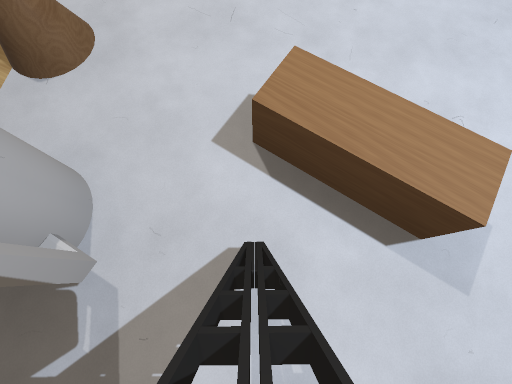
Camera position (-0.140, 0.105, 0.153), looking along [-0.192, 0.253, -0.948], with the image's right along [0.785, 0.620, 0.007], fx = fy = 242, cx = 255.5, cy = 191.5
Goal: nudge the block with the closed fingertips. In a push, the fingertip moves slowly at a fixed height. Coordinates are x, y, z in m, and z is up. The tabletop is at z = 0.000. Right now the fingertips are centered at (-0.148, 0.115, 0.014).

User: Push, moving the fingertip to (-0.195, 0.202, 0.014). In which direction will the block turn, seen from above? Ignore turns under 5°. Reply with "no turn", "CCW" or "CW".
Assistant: CW

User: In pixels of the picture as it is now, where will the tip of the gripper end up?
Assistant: (279, 104)

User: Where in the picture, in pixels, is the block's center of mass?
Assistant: (359, 145)

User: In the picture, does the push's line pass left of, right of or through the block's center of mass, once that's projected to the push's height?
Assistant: Left of it
